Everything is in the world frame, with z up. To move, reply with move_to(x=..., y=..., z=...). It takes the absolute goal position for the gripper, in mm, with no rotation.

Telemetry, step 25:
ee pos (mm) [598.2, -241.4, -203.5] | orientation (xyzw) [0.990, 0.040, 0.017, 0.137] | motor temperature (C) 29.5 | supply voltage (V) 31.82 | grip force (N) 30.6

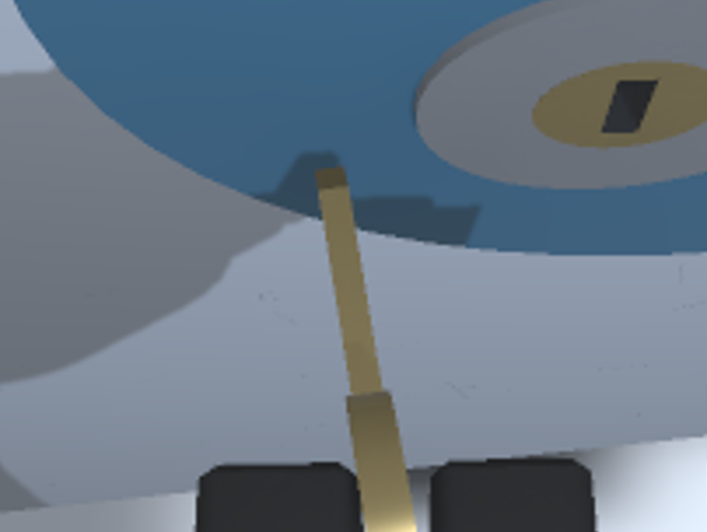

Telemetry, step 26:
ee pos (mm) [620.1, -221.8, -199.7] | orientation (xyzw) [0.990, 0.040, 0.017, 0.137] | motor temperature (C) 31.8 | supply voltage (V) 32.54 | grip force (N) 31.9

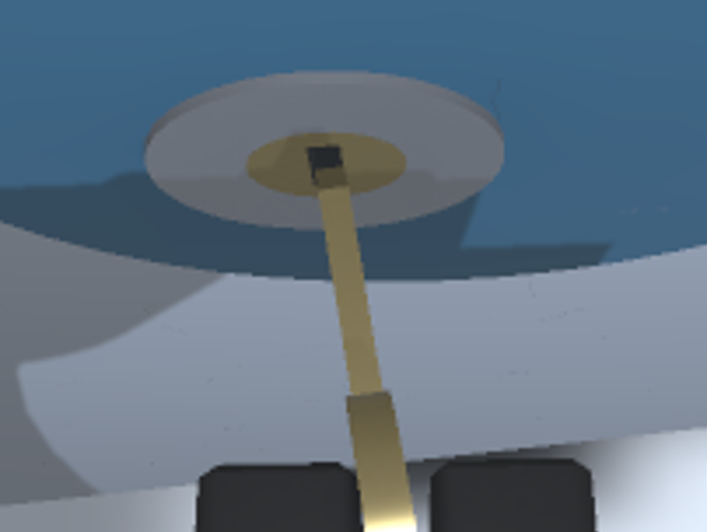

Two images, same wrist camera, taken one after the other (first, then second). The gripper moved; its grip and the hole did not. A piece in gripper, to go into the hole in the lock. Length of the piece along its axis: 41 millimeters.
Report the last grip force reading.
31.9 N
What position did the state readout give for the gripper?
[620.1, -221.8, -199.7]
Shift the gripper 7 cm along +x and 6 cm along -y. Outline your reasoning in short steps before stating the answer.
Now at [620.1, -221.8, -199.7]
Move by [70.0, -60.0, 0.0]
x: 620.1 + 70.0 = 690.1
y: -221.8 - 60.0 = -281.8
z: -199.7 + 0.0 = -199.7
Answer: move_to(x=690.1, y=-281.8, z=-199.7)
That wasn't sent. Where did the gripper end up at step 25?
[598.2, -241.4, -203.5]
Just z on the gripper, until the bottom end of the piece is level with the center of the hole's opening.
move_to(x=620.1, y=-221.8, z=-203.9)
